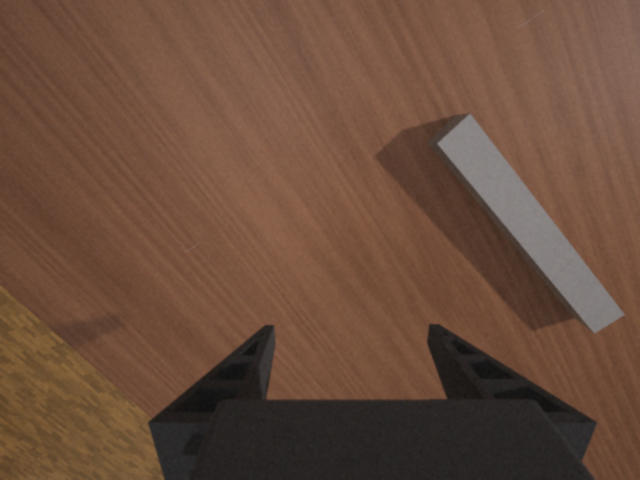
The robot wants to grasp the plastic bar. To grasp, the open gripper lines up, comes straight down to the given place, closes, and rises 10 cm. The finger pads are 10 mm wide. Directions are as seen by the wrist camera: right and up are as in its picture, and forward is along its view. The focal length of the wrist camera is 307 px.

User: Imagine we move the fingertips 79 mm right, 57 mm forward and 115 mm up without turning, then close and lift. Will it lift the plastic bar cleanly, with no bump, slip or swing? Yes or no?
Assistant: No

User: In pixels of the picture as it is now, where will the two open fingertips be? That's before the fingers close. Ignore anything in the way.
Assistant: [415, 120] and [523, 118]

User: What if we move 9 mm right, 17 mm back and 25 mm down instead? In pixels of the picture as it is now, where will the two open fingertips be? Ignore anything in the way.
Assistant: [291, 414] and [467, 414]

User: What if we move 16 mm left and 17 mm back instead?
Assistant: [227, 348] and [402, 347]

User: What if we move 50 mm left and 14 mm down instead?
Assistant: [159, 366] and [311, 366]
